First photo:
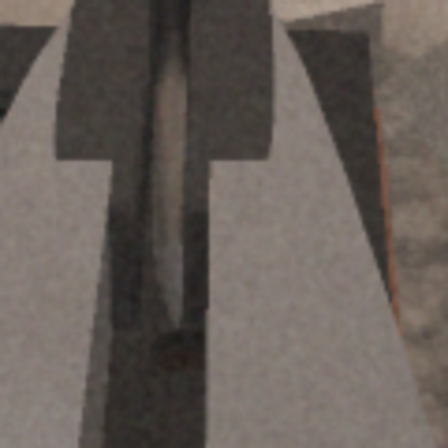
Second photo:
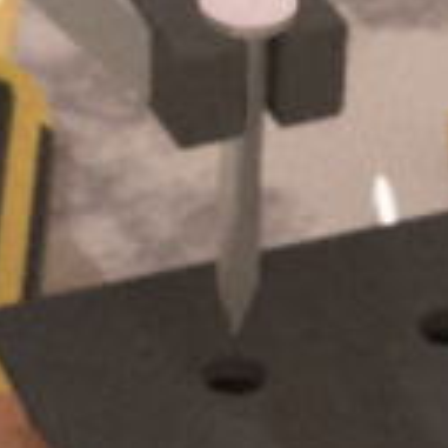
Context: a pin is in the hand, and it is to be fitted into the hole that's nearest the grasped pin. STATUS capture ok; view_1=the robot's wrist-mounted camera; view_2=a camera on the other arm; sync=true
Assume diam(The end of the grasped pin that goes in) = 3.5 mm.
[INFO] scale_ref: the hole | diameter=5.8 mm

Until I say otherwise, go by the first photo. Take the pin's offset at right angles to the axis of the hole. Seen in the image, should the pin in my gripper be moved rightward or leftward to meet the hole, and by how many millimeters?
Rightward, 1 mm
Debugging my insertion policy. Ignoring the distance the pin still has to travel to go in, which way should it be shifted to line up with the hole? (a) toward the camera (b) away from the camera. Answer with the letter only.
b
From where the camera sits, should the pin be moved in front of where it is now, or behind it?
behind
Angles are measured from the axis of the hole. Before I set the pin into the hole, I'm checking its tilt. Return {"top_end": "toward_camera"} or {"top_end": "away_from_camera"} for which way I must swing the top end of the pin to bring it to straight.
{"top_end": "toward_camera"}
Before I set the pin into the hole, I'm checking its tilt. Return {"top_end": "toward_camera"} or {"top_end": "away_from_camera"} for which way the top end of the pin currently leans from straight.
{"top_end": "away_from_camera"}
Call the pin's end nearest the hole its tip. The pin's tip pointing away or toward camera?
toward
